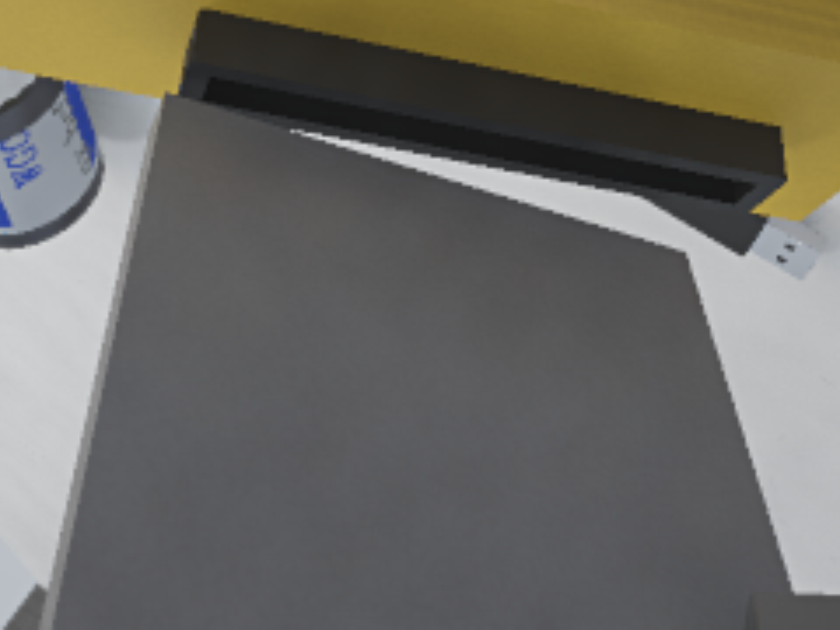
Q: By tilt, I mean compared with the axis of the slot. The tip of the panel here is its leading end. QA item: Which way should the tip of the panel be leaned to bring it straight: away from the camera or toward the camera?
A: The tip should be leaned 25° toward the camera.
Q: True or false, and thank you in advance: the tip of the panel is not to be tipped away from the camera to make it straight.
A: True
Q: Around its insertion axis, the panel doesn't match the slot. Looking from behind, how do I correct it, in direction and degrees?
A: Counter-clockwise by 6°
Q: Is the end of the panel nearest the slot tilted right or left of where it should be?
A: left
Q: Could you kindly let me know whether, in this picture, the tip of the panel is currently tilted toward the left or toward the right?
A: The tip is tilted toward the left.
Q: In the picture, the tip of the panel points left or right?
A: left
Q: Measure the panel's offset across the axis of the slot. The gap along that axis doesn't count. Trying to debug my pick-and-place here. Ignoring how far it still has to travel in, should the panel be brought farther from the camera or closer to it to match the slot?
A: Closer
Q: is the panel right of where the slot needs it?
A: no
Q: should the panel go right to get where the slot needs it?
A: yes
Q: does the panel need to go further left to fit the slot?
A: no
